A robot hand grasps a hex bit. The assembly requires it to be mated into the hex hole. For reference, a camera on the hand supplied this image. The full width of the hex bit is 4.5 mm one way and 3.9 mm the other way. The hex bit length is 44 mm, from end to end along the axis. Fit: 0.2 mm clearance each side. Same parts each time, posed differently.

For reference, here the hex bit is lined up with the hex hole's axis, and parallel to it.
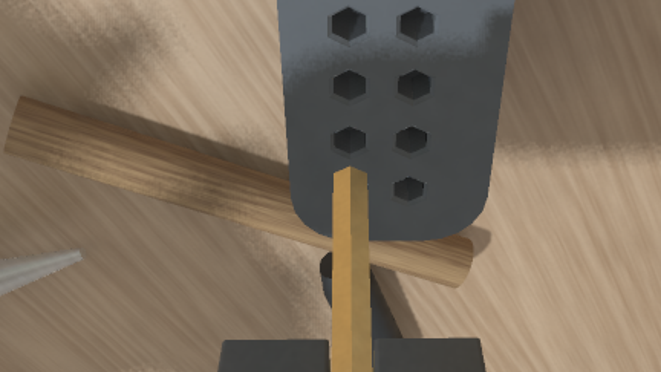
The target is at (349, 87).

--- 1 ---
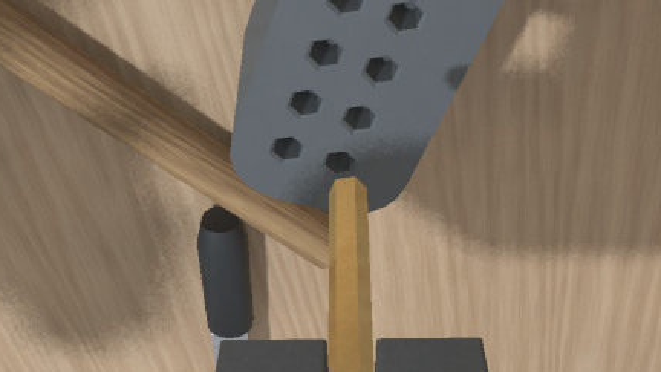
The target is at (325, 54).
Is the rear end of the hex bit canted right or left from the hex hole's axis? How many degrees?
right, 0.3°
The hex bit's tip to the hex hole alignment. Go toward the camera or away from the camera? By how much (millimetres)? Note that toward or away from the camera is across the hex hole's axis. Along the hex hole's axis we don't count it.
away, 2 mm
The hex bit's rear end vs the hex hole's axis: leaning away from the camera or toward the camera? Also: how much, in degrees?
toward, 2.3°
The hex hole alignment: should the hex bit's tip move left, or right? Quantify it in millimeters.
left, 3 mm
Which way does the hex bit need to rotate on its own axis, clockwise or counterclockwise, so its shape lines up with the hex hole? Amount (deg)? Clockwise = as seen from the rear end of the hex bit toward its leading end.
counterclockwise, 0.7°
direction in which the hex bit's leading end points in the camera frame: [-0.03, -0.70, 0.71]

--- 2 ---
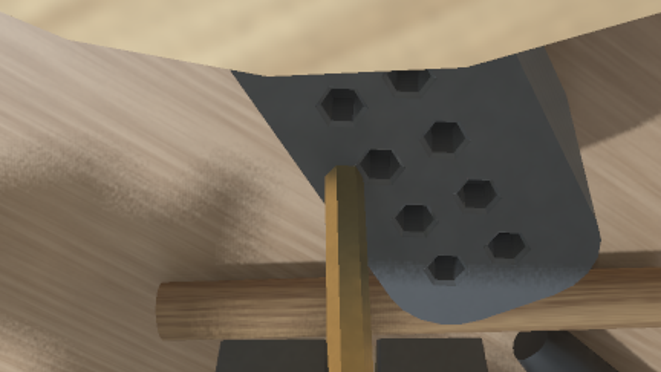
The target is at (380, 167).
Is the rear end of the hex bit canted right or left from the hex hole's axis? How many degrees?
right, 4.0°
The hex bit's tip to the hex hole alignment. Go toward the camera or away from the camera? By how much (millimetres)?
0 mm
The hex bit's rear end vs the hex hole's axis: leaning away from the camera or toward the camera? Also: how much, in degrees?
away, 6.5°
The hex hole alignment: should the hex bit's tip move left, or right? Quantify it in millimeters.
right, 4 mm
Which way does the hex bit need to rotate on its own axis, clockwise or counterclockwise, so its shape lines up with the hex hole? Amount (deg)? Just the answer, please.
counterclockwise, 4.6°
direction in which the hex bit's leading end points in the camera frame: [-0.04, -0.74, 0.67]

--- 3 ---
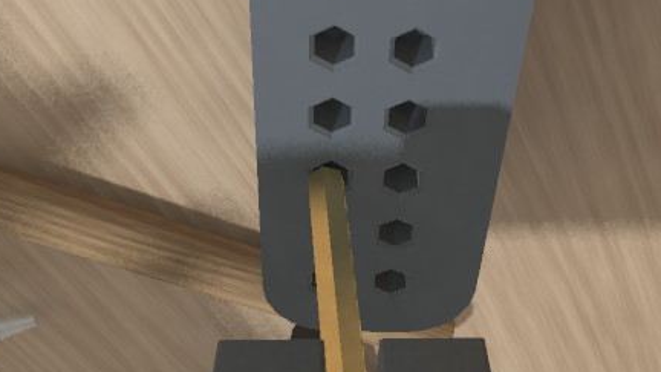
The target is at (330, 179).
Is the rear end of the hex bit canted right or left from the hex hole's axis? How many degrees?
right, 4.6°
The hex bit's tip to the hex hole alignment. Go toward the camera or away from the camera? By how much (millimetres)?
away, 1 mm
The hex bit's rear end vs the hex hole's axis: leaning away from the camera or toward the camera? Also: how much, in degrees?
away, 0.1°
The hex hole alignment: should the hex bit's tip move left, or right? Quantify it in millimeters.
right, 1 mm
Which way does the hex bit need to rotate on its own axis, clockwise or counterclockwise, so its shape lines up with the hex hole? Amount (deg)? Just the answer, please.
clockwise, 10.6°
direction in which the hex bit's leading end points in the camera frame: [-0.10, -0.73, 0.67]

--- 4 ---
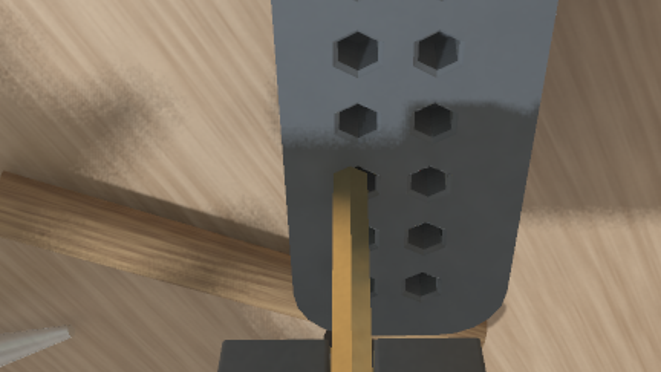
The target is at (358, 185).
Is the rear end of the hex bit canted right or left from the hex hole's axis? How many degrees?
0.0°
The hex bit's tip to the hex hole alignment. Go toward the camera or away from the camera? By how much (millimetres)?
away, 1 mm
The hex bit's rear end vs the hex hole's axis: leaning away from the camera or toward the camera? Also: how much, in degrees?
0.0°
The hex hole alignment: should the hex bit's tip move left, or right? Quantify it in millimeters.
right, 1 mm
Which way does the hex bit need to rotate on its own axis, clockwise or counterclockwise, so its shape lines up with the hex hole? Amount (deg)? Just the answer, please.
0.0°
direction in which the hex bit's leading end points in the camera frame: [-0.02, -0.73, 0.68]

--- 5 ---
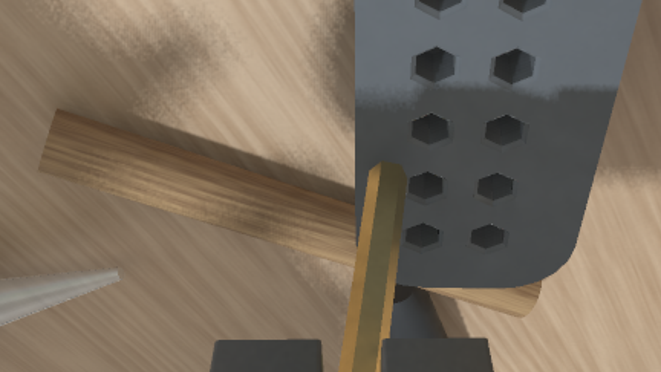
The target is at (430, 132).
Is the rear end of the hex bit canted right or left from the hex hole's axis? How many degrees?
left, 5.1°
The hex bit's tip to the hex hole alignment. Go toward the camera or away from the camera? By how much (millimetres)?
toward, 4 mm
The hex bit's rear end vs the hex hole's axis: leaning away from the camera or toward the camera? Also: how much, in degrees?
toward, 1.4°
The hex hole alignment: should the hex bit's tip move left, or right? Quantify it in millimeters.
right, 5 mm
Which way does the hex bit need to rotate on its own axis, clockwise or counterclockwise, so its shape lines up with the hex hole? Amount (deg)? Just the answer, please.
clockwise, 20.6°
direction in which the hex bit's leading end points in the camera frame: [0.11, -0.75, 0.65]
